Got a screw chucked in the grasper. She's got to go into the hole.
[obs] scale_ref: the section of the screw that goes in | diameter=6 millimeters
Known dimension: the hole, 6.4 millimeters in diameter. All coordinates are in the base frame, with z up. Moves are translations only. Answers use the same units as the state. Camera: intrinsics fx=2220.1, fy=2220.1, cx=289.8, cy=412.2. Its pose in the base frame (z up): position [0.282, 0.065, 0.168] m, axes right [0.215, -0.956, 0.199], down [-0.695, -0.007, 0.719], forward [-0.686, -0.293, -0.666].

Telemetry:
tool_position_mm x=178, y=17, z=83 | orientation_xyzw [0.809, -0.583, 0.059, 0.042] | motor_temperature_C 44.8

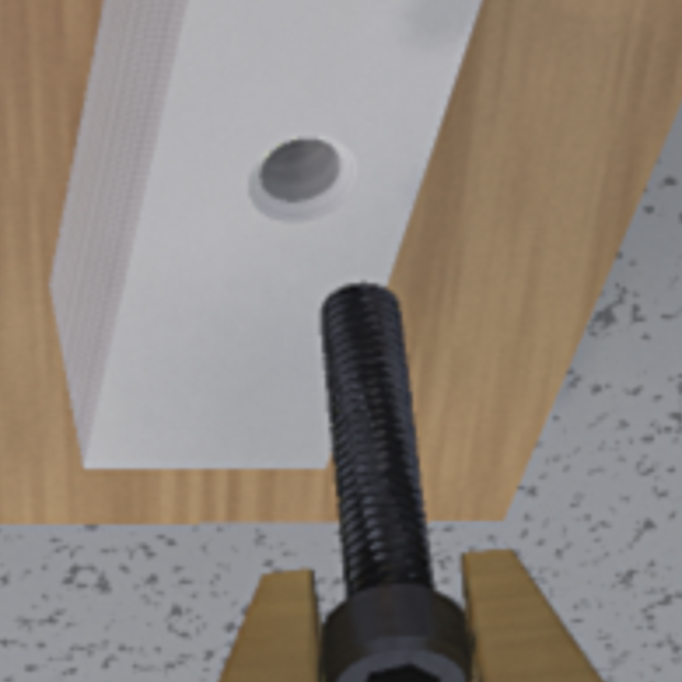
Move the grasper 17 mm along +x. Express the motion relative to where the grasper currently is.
x=17, y=0, z=0
